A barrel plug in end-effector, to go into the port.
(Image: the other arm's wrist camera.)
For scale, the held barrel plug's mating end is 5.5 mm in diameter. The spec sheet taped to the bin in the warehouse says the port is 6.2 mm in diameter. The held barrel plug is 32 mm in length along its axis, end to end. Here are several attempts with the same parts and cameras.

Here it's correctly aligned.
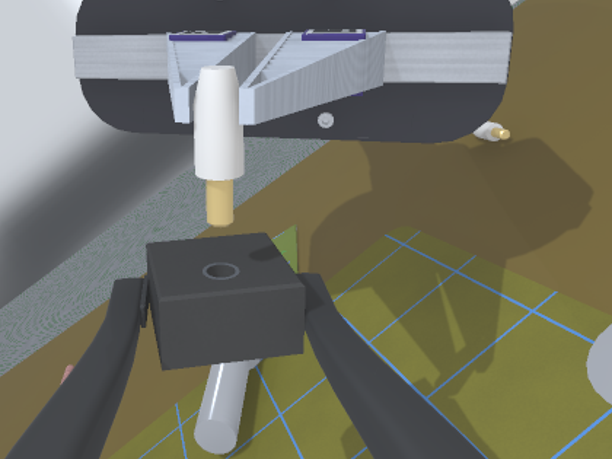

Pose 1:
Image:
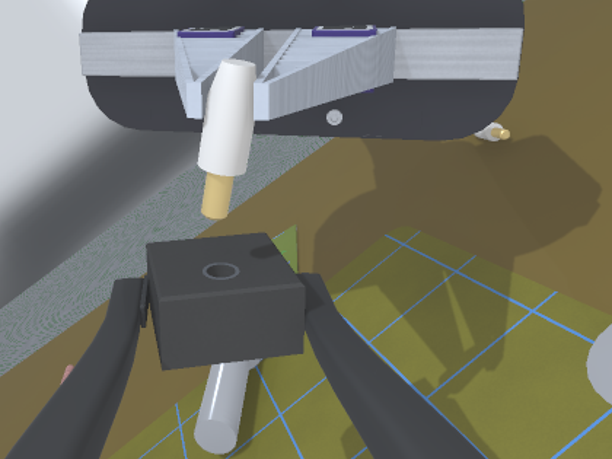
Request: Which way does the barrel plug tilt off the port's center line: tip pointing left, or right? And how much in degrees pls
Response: Left, 9 degrees
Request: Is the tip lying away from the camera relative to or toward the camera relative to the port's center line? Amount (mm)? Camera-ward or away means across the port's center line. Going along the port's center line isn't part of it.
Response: Away, 0.5 mm
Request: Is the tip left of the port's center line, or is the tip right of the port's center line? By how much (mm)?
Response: Left, 1.3 mm
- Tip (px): (213, 216)
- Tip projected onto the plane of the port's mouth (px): (214, 270)
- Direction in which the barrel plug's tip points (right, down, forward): [-0.13, 0.93, 0.33]

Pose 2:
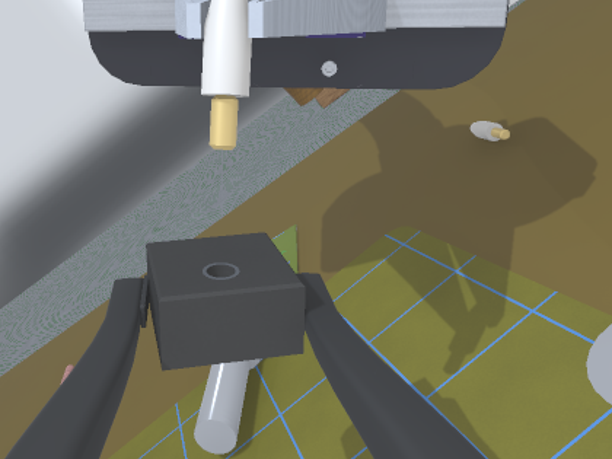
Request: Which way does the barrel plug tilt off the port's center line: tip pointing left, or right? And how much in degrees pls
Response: Left, 4 degrees
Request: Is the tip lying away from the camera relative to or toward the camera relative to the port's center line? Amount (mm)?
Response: Away, 3.8 mm
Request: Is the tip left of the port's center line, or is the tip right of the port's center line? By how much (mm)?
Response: Right, 0.7 mm
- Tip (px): (222, 149)
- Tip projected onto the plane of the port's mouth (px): (224, 263)
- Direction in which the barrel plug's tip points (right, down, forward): [-0.04, 1.00, 0.05]

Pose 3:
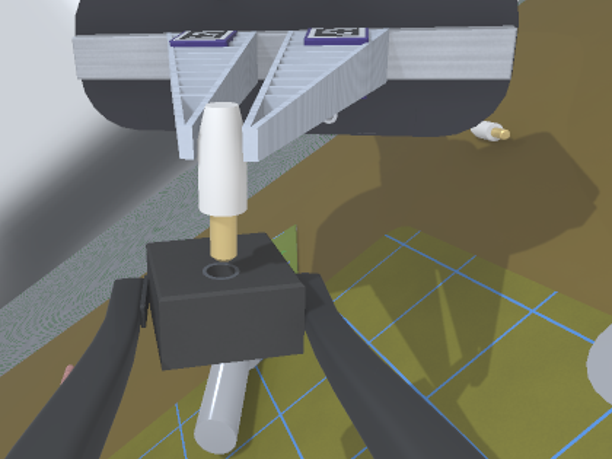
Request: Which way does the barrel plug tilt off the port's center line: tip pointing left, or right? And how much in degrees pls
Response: 0 degrees
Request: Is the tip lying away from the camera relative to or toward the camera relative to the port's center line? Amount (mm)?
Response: Toward, 1.0 mm
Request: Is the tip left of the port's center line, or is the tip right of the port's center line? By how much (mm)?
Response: Right, 0.6 mm
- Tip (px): (223, 257)
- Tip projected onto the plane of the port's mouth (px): (224, 273)
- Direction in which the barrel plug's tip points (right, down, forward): [0.03, 0.96, 0.27]

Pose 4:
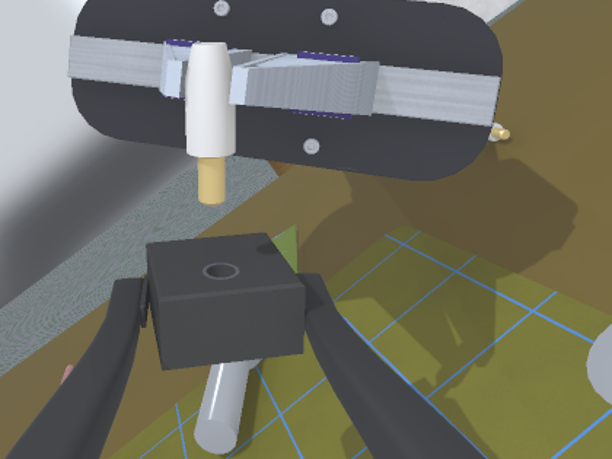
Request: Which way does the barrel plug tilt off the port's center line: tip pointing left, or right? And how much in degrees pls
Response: 0 degrees
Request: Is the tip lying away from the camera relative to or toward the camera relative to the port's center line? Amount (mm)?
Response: Away, 0.4 mm
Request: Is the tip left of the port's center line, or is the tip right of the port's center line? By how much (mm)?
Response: Left, 1.6 mm
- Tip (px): (212, 203)
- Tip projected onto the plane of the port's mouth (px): (213, 270)
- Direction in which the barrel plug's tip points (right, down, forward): [0.03, 0.96, 0.27]

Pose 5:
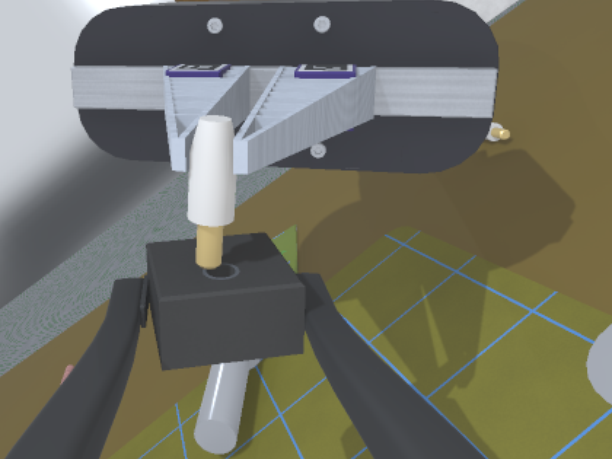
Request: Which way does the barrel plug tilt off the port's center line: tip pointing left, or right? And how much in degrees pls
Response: Left, 4 degrees
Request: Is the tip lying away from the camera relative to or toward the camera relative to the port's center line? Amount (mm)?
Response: Away, 2.2 mm
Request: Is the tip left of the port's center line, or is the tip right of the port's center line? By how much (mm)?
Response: Left, 2.6 mm
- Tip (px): (208, 265)
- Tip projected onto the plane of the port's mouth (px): (208, 266)
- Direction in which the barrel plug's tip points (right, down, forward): [-0.04, 0.96, 0.28]

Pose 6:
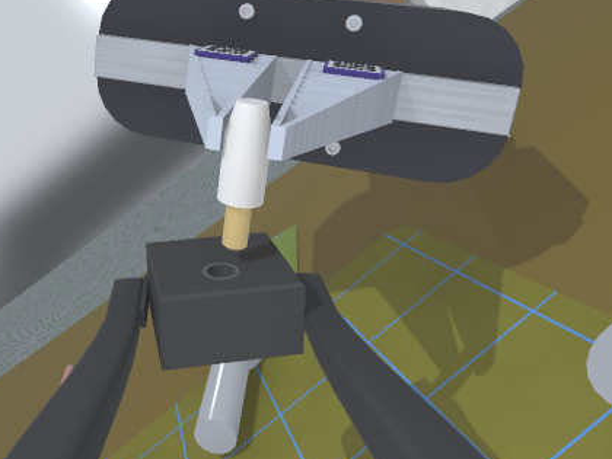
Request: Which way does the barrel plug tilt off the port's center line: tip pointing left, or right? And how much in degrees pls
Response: Left, 7 degrees
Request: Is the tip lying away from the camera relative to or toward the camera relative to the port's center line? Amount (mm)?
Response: Away, 4.7 mm
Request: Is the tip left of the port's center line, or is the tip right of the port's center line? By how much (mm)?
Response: Right, 2.8 mm
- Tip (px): (234, 247)
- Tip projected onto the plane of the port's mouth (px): (234, 261)
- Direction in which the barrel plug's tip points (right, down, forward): [-0.09, 0.95, 0.29]

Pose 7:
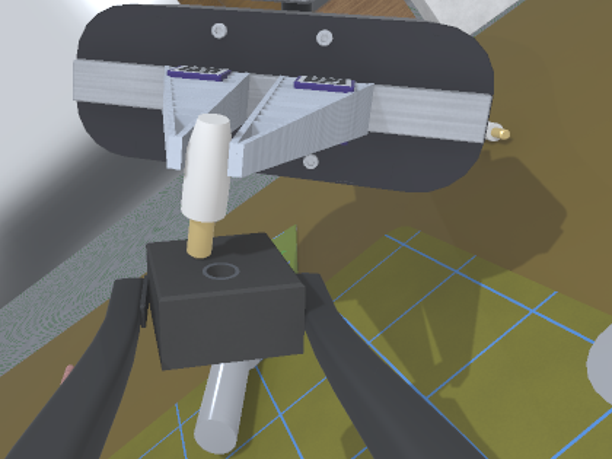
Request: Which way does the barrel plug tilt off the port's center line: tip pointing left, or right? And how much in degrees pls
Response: Left, 7 degrees
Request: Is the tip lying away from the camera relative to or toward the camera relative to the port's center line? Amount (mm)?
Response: Away, 7.5 mm
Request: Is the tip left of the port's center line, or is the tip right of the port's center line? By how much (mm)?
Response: Left, 4.7 mm
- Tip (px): (198, 254)
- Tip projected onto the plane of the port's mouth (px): (198, 256)
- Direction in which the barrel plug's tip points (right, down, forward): [-0.09, 0.91, 0.40]
